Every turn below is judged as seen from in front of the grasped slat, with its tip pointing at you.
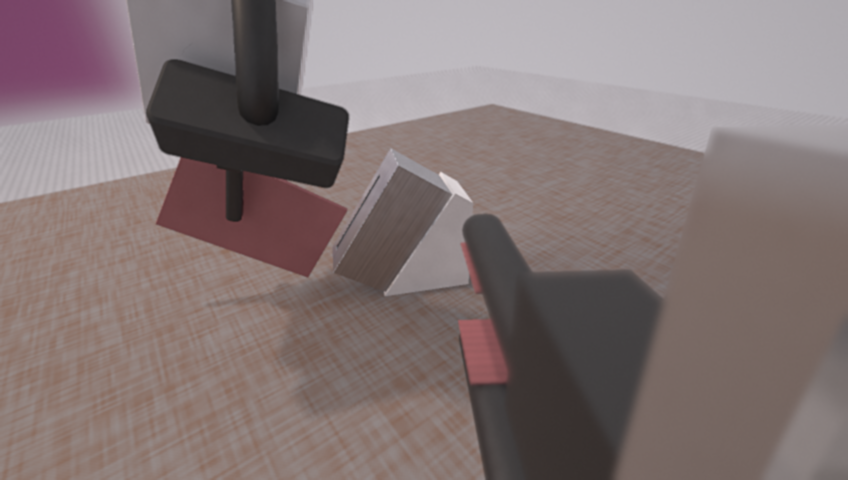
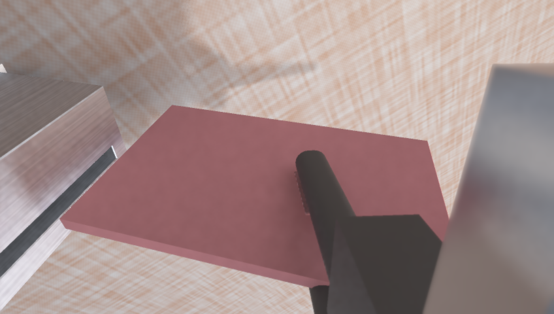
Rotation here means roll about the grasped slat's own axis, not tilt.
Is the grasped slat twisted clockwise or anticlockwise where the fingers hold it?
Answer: clockwise
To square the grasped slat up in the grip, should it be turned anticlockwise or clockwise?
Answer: anticlockwise
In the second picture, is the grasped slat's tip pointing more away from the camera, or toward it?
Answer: away
